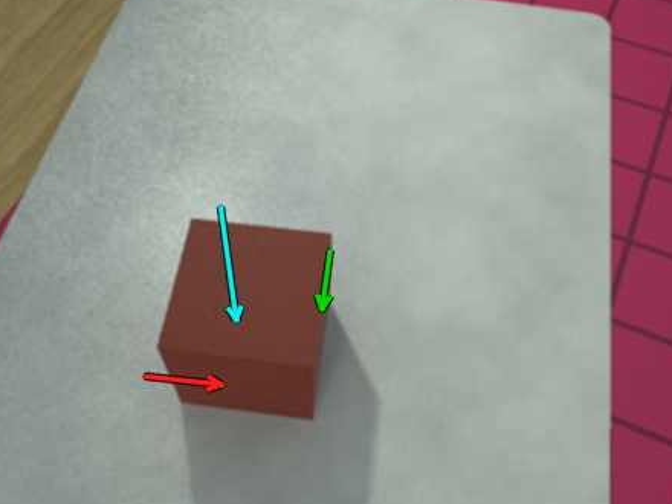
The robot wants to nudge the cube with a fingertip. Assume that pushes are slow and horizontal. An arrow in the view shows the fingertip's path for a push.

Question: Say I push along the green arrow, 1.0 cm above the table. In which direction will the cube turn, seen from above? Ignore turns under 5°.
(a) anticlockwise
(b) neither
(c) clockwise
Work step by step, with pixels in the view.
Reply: The push goes from (330, 251) to (321, 308).
In the view, it goes mostly down.
The center of mass is at (253, 321). Projected to the push's height, it's at (256, 341).
The push's line passes right of the center of mass.
Pushing down, right of the center of mass, turns it clockwise.
Answer: c
